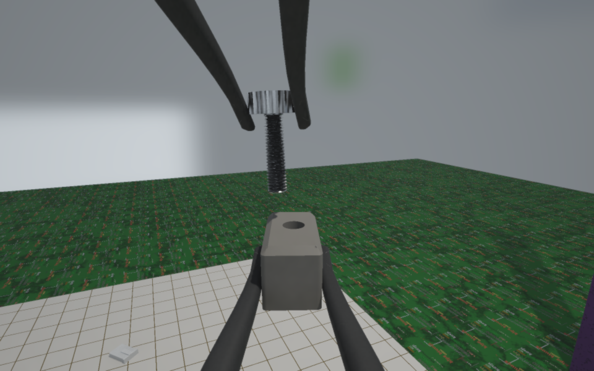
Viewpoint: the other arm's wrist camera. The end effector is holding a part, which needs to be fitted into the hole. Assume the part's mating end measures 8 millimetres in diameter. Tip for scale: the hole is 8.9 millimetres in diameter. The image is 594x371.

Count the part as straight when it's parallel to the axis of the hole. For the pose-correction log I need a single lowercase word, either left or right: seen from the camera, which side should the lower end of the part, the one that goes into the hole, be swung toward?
left
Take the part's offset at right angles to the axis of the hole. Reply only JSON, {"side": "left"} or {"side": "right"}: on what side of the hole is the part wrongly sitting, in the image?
{"side": "left"}
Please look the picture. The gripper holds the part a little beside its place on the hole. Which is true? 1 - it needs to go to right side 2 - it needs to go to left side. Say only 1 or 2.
1
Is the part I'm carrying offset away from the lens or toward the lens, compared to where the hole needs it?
It's offset away from the lens.
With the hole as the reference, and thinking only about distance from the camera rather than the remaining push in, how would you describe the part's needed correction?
Closer to the camera
